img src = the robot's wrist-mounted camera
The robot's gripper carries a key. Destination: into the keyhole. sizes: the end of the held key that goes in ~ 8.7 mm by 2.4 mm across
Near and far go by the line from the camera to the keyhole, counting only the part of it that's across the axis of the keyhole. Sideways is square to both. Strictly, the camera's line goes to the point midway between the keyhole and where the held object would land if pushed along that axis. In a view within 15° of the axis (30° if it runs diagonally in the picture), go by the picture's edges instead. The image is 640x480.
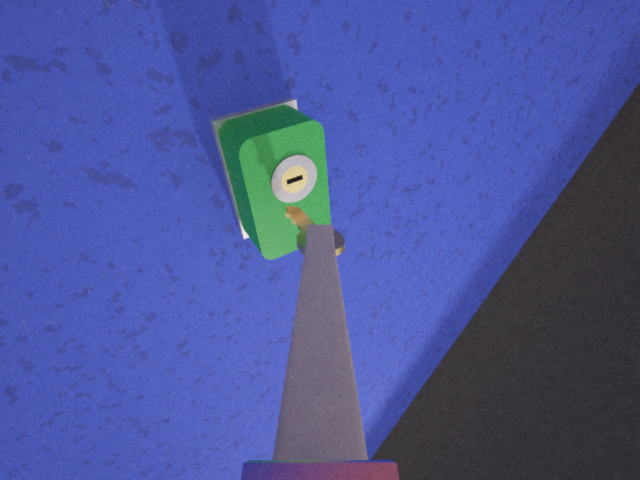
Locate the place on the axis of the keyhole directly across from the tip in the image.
[302, 186]

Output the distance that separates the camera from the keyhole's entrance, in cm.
18.8 cm

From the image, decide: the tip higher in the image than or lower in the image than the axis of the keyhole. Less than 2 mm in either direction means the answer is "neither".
Lower

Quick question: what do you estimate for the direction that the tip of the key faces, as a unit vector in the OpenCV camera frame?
[-0.49, -0.50, 0.71]

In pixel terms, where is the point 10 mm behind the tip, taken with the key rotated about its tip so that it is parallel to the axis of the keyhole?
[297, 217]

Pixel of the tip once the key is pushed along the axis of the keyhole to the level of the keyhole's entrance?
[280, 201]

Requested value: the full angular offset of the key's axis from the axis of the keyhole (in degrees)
1
